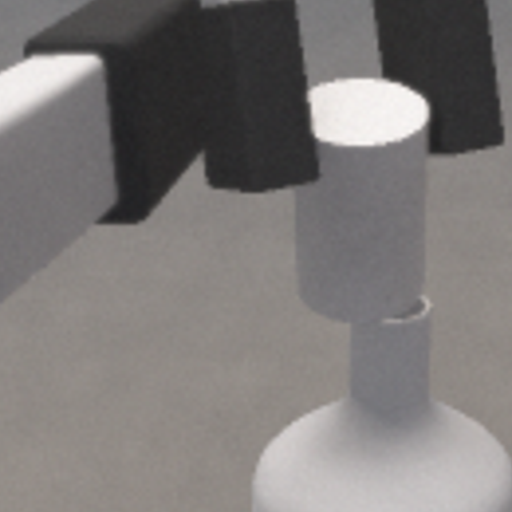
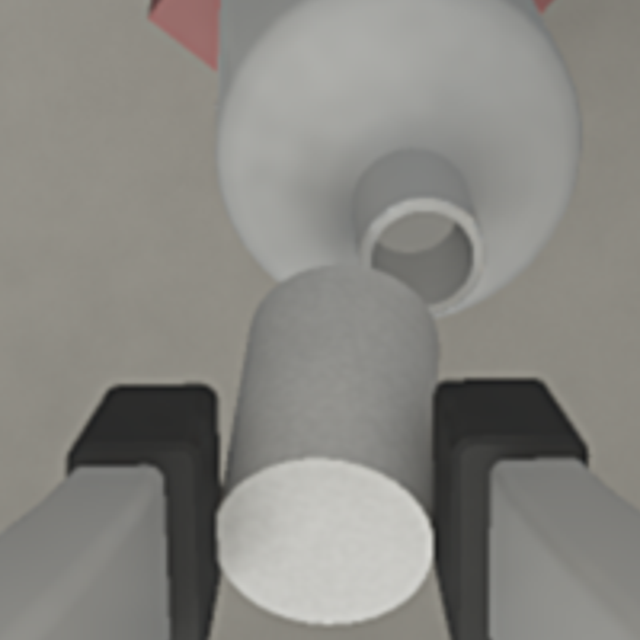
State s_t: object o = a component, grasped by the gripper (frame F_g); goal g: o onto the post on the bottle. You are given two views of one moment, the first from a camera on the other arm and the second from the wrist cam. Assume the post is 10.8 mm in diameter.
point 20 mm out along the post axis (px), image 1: (396, 162)
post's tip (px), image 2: (422, 259)
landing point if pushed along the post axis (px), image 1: (359, 330)
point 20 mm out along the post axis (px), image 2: (445, 364)
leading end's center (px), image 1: (360, 285)
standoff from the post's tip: 6 mm
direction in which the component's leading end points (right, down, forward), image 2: [0.08, -0.65, 0.76]
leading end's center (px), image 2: (343, 343)
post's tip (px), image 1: (391, 304)
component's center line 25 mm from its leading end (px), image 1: (360, 112)
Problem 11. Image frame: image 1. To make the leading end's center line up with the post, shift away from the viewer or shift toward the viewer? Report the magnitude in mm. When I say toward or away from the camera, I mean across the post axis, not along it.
away, 7 mm
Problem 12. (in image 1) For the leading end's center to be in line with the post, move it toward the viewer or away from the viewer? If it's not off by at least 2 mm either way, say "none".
away
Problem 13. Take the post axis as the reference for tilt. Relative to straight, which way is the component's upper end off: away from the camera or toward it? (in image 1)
Its upper end is off toward the camera.
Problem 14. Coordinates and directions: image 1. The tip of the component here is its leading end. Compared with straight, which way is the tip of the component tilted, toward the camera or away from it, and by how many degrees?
Away from the camera, 11°
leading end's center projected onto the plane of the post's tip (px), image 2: (340, 312)
